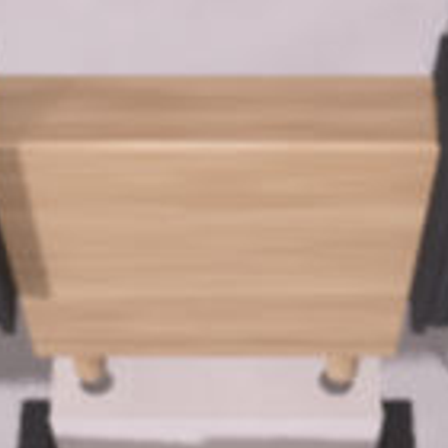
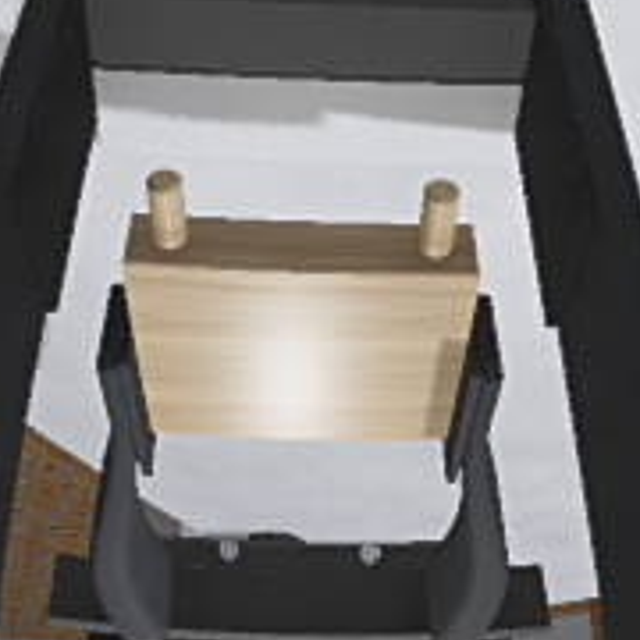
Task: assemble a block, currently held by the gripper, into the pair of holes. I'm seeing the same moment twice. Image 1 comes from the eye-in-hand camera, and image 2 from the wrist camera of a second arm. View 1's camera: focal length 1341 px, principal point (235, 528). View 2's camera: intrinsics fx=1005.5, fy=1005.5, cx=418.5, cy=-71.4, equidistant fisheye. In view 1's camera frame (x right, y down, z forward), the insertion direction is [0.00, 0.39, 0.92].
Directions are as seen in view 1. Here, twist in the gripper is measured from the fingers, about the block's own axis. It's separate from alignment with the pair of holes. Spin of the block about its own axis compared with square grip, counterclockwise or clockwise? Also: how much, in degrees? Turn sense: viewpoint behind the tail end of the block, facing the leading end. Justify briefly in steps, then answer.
Across its leading end, its midline runs from (75, 368) to (357, 368)
Square in the fingers, that would run from (75, 368) to (357, 368)
So it's rolled about 0°
So: 0°

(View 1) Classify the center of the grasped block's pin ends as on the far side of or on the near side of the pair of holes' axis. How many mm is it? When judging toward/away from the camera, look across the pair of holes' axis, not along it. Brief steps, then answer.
View 1: leading end at (216, 368), pair of holes at (216, 380)
View 2: leading end at (303, 184), pair of holes at (306, 125)
Let g be the gap along the axis, d the offset away from view 1's camera, and s the offset to the right in view 1
s ≈ 0.1 mm
In view 1 it looks 1.6 mm out along the axis: 0.49 g + 0.87 d = 1.6
In view 2 it looks 7.9 mm out along the axis: 0.75 g - 0.66 d - 0.02 s = 7.9
Solving: g = 8.1 mm, d = -2.7 mm
So: 2.7 mm to the near side

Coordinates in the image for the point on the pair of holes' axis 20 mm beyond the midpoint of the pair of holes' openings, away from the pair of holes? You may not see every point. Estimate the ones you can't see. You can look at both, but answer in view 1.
(214, 309)

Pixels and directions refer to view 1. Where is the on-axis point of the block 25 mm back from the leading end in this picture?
(214, 272)

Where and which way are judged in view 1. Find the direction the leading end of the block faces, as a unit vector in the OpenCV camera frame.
[0.00, 0.39, 0.92]

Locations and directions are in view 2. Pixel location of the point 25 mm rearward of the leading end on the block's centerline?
(300, 304)

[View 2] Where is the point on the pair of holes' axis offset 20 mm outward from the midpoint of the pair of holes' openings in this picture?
(303, 231)

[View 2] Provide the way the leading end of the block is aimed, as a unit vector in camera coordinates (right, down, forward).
[0.09, -0.87, -0.49]

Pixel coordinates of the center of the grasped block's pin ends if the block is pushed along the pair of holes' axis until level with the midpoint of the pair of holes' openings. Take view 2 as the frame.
(304, 138)

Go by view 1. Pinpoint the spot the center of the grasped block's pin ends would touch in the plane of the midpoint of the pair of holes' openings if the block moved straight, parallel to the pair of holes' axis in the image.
(217, 395)
